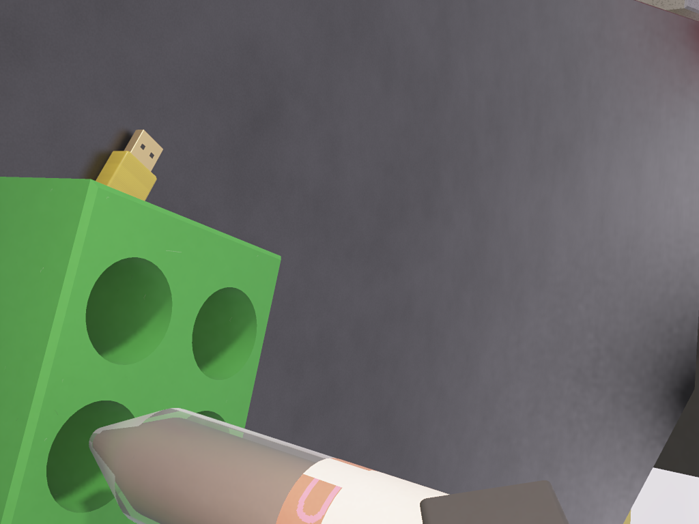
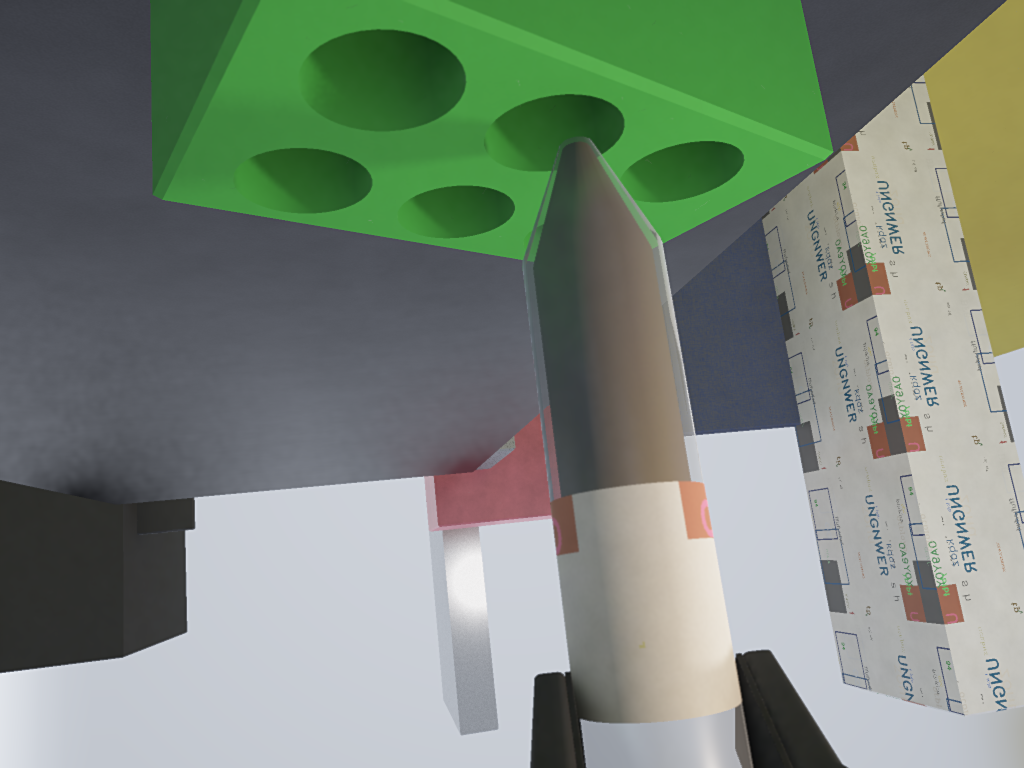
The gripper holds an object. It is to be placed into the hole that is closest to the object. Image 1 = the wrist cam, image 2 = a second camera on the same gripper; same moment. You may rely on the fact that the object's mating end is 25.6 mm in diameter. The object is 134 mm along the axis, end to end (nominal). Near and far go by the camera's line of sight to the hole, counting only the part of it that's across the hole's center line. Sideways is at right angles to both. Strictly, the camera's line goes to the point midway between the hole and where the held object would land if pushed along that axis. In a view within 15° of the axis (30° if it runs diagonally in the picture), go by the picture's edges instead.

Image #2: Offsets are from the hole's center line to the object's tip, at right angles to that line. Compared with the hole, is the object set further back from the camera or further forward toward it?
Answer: Further back
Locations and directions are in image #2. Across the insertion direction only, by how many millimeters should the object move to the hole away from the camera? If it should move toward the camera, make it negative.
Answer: -2 mm
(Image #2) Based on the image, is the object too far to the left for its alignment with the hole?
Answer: No
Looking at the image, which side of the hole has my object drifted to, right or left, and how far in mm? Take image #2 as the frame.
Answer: Right, 4 mm
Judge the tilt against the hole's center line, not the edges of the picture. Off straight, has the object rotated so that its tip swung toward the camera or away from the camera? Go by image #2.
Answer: Away from the camera
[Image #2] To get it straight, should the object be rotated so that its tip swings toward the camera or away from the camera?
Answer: Toward the camera
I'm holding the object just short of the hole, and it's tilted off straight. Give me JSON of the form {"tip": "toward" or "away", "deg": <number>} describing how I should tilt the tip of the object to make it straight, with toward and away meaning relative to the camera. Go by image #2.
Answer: {"tip": "toward", "deg": 3}
